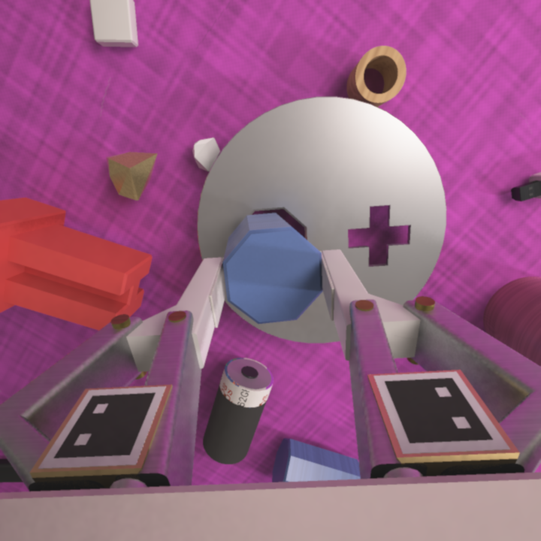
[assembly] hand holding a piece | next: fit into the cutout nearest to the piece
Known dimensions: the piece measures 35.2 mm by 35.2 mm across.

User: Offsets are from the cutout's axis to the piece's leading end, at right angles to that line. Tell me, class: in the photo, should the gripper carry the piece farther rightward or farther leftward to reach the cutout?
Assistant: It should carry it farther rightward.
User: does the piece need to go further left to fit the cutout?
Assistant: no
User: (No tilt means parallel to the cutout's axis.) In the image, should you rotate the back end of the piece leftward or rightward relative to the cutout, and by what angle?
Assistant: Leftward, 6°
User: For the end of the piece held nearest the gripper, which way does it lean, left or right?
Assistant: right
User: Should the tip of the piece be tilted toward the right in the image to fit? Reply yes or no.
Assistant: yes
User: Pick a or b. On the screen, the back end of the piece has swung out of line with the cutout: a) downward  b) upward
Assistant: b
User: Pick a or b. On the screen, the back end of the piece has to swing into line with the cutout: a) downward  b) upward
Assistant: a
